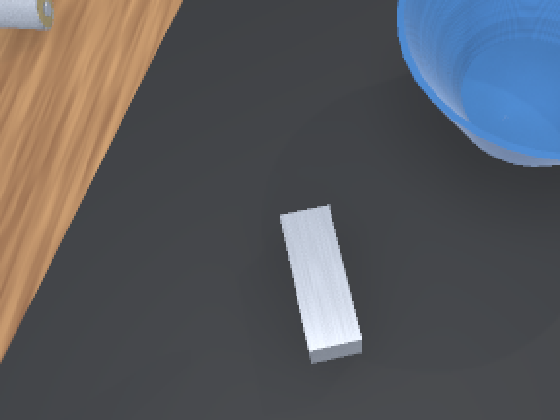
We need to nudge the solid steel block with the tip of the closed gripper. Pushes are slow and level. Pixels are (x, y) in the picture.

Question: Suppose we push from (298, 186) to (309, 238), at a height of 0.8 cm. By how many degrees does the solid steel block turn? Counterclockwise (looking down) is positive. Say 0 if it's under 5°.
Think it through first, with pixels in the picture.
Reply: In the picture, it goes mostly down.
The center of mass is at (320, 283).
The push's line passes through the center of mass.
Pushing down, through the center of mass, slides it with almost no turn.
Answer: 0
